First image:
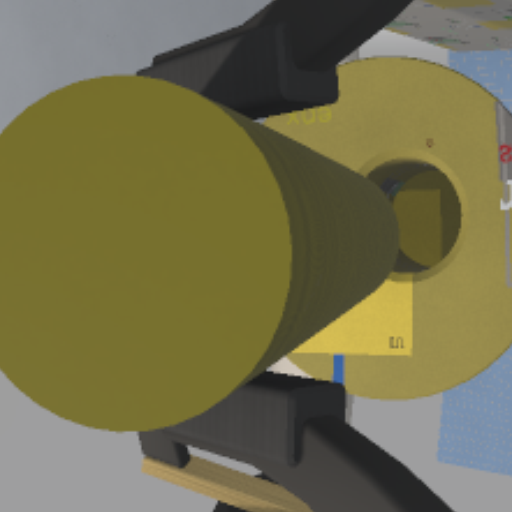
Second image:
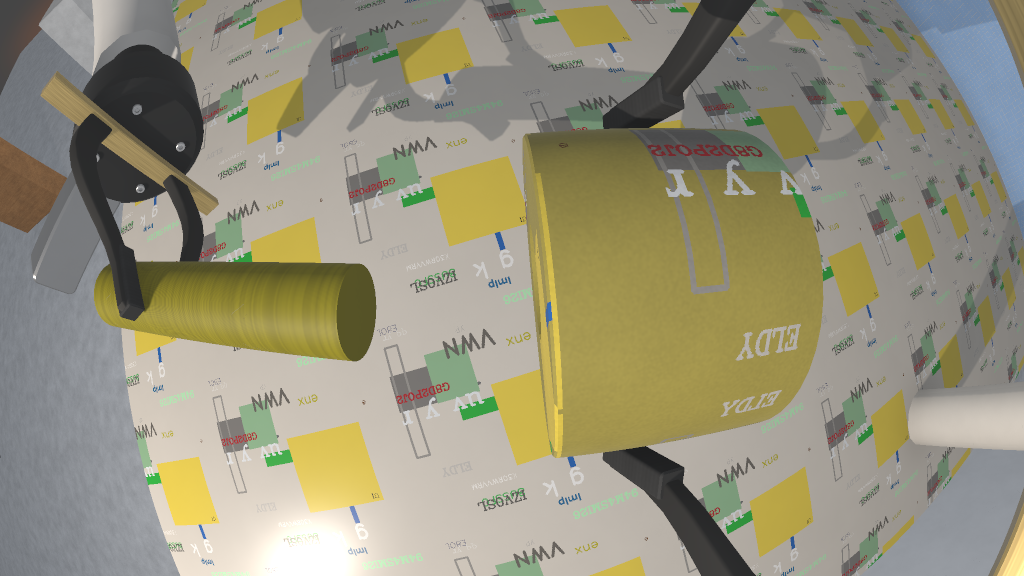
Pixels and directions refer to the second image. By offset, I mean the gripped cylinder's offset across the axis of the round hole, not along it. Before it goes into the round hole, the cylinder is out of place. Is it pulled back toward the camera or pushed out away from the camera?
Pulled back
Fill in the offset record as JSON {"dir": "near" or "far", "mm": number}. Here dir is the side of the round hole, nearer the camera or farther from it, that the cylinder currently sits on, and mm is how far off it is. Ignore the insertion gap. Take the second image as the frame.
{"dir": "near", "mm": 6.0}
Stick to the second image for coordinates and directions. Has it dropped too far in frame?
Yes
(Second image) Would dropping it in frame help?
No
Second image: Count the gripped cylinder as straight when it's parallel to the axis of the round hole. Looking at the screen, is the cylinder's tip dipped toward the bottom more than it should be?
Yes
